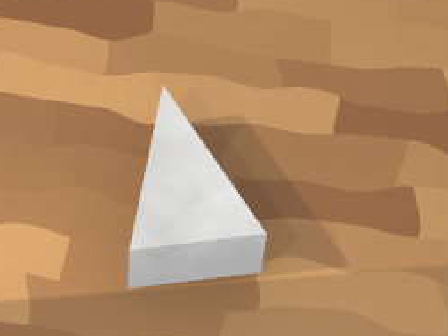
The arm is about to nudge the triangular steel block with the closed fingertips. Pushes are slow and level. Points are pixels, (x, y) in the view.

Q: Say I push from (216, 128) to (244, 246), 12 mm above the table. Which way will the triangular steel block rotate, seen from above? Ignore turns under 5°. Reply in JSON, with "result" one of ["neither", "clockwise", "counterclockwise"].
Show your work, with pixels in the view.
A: In the view, it goes mostly down.
The center of mass is at (184, 207).
The push's line passes right of the center of mass.
Pushing down, right of the center of mass, turns it clockwise.
Answer: {"result": "clockwise"}
